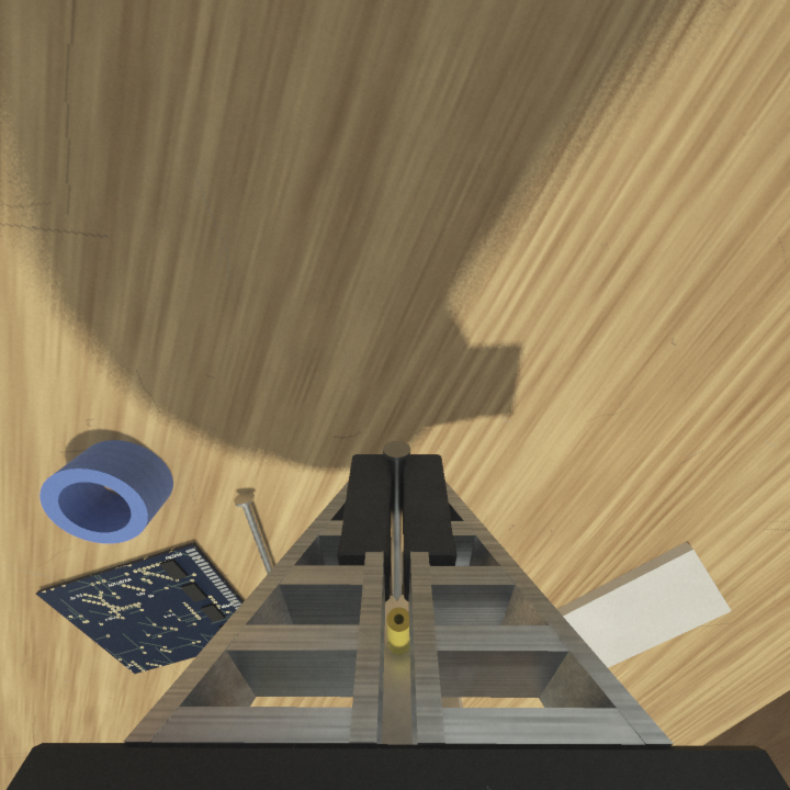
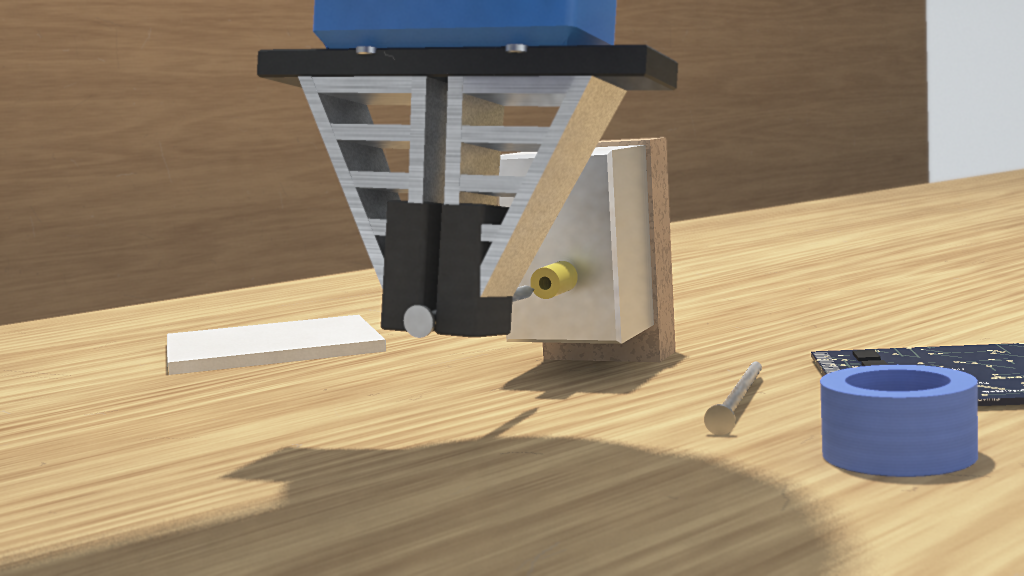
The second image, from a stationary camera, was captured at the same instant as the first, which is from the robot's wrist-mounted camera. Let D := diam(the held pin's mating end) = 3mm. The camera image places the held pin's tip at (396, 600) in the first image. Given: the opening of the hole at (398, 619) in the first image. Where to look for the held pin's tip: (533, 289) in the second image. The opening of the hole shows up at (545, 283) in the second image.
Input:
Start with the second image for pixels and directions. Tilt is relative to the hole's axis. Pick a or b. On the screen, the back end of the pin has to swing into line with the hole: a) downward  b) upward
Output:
a
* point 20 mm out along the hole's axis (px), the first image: (398, 577)
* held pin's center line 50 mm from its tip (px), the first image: (396, 478)
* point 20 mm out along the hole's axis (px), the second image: (513, 295)
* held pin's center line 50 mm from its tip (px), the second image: (438, 315)
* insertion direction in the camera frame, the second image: [0.40, -0.15, 0.90]
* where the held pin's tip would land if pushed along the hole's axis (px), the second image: (547, 284)
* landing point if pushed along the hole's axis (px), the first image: (397, 618)
